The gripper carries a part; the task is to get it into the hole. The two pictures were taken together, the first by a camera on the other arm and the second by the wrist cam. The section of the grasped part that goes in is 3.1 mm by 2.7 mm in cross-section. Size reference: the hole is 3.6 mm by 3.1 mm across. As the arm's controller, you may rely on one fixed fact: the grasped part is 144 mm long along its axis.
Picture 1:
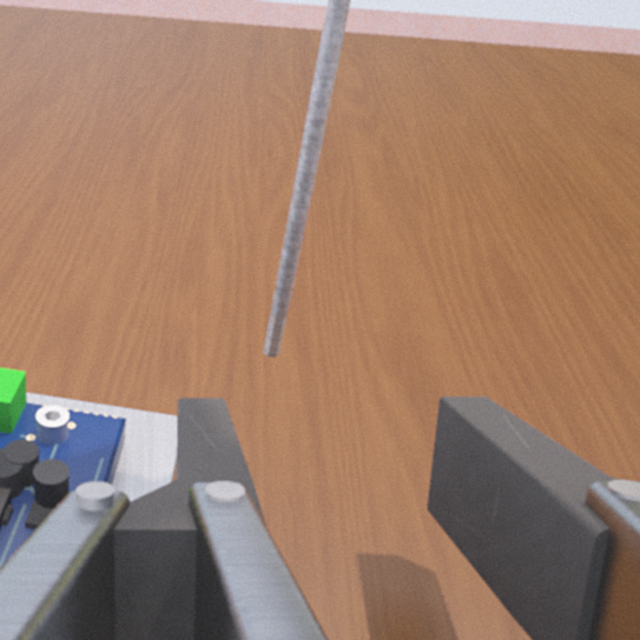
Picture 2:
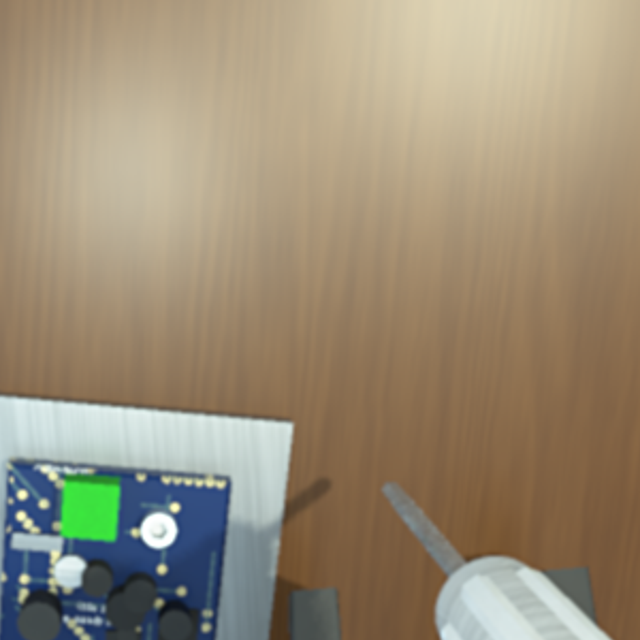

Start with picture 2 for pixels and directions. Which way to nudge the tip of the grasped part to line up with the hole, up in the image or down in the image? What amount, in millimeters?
down, 9.7 mm
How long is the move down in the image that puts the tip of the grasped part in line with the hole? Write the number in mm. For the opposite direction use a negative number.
9.7
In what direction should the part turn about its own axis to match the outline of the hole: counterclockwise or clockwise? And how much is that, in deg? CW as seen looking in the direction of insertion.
Unclear from this view: probably between 13° clockwise and 18° counterclockwise. A closer look or another angle would help.
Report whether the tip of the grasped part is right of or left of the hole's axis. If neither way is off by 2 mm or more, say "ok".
right
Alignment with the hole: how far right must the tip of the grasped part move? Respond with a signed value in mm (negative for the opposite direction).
-40.3
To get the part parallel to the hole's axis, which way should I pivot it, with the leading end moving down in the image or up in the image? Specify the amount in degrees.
0°
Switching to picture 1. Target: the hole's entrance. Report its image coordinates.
(52, 415)
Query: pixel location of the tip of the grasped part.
(271, 353)
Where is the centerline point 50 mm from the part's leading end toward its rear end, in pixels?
(323, 82)
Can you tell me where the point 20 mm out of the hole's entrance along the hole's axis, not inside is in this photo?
(51, 328)
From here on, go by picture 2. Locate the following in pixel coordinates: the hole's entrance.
(158, 530)
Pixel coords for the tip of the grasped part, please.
(390, 489)
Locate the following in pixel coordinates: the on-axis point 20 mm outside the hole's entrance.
(161, 559)
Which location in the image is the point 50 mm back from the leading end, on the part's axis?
(453, 564)
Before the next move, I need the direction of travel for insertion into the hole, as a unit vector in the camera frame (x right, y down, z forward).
[-0.07, -0.30, 0.95]
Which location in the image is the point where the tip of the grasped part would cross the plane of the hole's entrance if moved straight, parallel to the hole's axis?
(379, 475)
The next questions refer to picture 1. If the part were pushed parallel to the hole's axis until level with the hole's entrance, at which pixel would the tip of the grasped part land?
(261, 402)
